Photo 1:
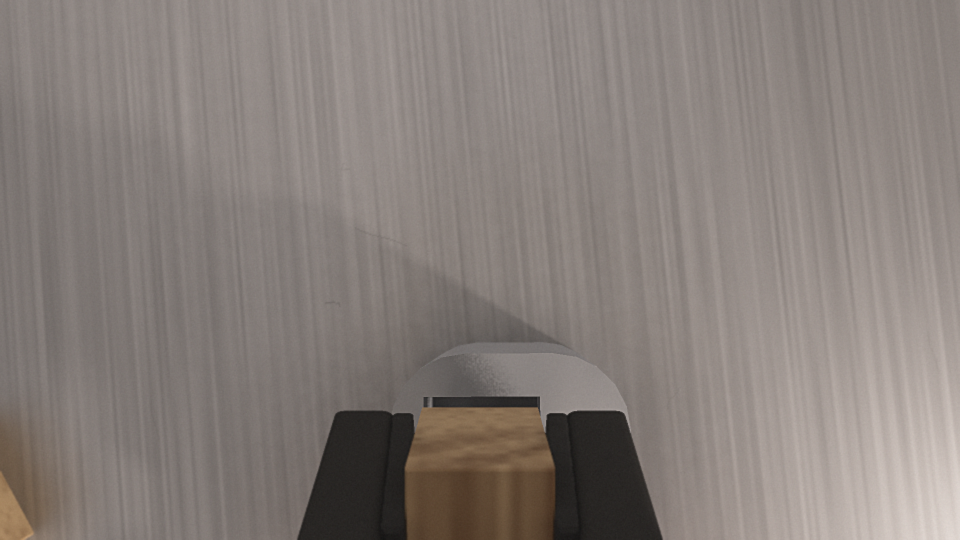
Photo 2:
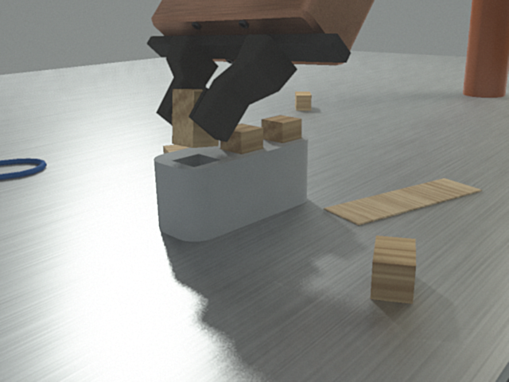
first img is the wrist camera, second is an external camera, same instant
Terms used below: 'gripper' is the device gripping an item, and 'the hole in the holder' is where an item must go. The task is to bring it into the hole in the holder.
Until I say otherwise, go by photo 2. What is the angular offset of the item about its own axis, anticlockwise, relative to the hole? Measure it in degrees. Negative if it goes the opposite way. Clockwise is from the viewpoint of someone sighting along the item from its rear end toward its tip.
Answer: -1

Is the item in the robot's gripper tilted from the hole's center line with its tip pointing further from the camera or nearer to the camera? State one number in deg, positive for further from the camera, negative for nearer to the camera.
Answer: -6

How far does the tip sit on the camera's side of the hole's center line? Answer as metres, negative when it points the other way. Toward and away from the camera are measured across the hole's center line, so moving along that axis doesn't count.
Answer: 0.000

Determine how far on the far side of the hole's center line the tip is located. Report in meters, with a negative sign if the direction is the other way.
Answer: 0.000
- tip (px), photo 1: (480, 463)
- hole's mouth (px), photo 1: (482, 455)
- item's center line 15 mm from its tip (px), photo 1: (480, 503)
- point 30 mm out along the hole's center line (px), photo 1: (471, 505)
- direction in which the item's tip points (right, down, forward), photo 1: [0.00, -0.08, 1.00]
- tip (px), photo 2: (195, 145)
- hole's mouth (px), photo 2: (196, 160)
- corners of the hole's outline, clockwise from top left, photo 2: (171, 160), (198, 153), (221, 159), (194, 167)
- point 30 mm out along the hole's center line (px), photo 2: (193, 98)
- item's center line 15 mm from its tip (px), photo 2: (195, 113)
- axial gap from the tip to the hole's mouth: 0.008 m
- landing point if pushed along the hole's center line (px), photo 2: (195, 160)
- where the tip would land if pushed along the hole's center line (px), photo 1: (482, 453)
